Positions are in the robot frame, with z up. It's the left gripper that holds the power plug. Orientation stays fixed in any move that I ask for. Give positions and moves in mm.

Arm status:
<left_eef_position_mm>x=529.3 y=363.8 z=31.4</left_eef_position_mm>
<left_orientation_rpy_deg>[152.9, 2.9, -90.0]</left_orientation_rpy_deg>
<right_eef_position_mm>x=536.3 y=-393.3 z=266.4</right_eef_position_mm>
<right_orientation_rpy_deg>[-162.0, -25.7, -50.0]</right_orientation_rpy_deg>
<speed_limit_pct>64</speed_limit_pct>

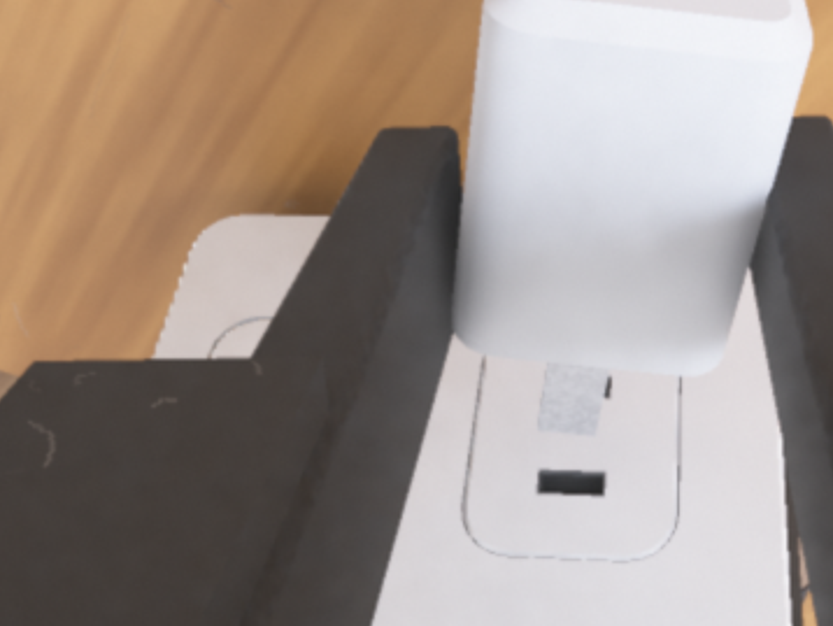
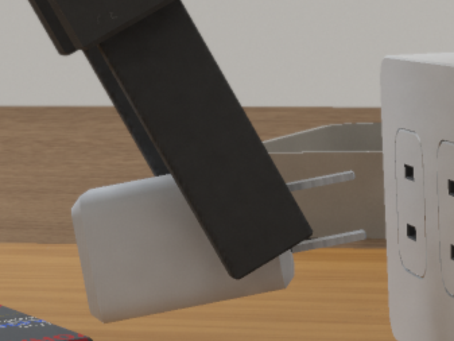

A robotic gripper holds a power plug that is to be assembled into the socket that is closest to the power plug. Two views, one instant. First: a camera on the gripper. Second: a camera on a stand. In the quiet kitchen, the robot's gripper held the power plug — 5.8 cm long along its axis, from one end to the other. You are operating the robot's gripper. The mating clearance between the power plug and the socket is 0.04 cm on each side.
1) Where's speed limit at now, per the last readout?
64%
